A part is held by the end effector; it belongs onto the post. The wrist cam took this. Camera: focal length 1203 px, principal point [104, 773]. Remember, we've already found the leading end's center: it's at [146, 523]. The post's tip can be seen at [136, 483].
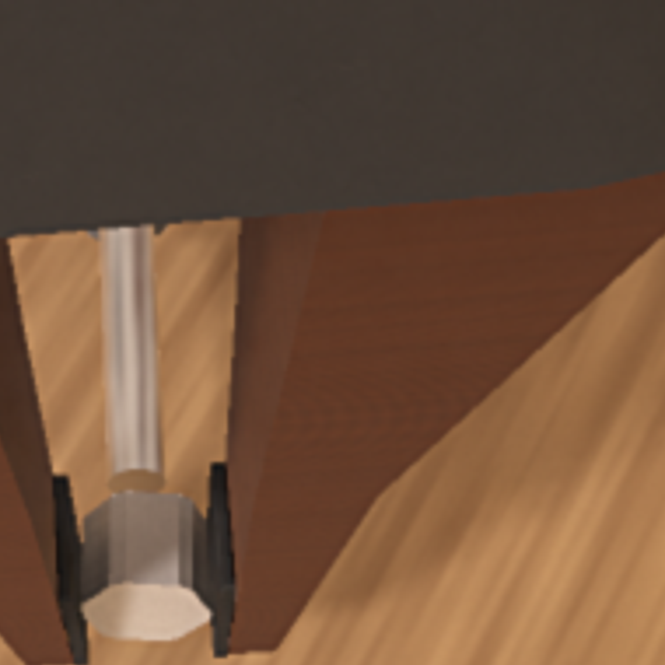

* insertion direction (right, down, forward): [-0.03, -0.96, 0.26]
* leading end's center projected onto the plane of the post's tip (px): [144, 470]
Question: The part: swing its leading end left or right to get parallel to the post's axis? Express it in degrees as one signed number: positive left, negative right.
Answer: 3
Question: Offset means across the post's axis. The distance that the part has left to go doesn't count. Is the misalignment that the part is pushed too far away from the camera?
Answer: No
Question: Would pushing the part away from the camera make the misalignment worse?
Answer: No
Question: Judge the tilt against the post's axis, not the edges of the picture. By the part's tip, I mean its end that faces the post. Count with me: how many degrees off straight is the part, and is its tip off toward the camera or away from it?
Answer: 4 degrees, away from the camera.
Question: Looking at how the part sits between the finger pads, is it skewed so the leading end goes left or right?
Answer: right
